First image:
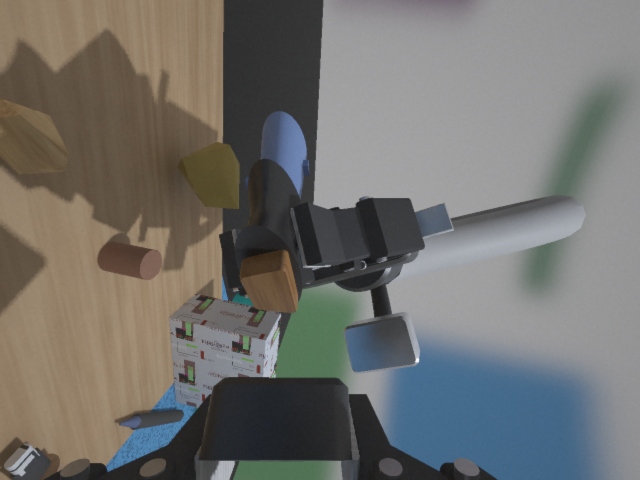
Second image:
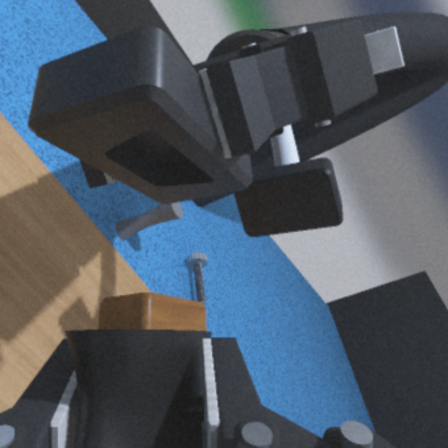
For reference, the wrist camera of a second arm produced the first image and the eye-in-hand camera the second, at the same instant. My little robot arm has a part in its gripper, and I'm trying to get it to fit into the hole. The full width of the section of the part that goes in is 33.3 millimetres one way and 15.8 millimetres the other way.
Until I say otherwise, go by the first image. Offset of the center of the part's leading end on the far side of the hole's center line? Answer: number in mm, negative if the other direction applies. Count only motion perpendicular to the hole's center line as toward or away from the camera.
-10.4

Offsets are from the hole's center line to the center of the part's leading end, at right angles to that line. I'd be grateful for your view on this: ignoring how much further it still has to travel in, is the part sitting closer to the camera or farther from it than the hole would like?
closer

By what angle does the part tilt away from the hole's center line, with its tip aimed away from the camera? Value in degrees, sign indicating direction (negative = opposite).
0

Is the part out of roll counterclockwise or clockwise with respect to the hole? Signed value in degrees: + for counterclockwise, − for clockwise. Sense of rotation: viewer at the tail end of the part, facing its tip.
-3

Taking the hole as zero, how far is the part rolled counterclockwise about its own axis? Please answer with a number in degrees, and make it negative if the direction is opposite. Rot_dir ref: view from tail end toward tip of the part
-3
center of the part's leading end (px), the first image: (269, 294)
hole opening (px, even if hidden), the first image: (289, 397)
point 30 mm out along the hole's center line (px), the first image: (294, 307)
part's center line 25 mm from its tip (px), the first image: (275, 236)
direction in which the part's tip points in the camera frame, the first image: [0.01, 0.80, -0.60]
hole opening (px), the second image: (159, 165)
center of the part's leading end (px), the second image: (153, 300)
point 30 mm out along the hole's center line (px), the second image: (157, 295)
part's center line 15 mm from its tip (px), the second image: (151, 372)
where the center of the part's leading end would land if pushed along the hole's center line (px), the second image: (155, 185)
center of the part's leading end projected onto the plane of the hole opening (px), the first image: (259, 390)

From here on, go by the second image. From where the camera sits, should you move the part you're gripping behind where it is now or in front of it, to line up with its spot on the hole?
In front

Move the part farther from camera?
No
